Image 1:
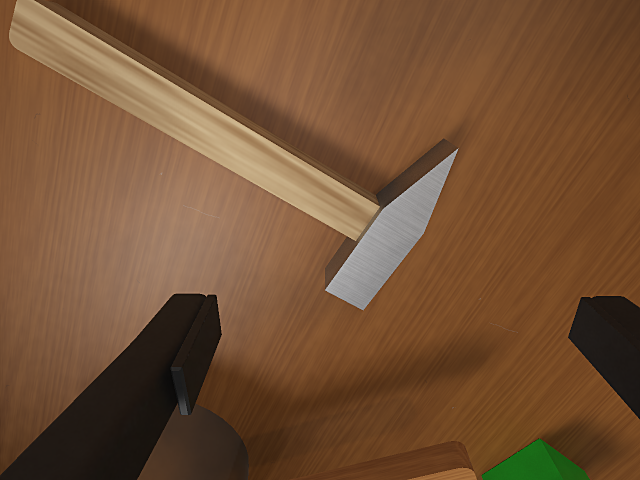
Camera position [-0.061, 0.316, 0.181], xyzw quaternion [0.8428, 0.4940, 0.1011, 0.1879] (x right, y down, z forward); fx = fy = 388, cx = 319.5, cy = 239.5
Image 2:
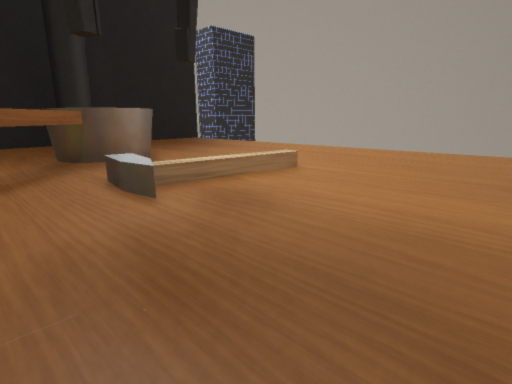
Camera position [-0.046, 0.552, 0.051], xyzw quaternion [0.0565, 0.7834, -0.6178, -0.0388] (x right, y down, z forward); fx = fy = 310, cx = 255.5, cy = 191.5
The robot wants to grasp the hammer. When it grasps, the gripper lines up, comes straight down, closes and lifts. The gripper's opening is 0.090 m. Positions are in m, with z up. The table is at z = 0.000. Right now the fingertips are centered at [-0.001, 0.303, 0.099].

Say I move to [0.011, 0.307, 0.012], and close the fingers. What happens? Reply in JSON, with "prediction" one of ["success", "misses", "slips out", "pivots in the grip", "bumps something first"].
{"prediction": "success"}
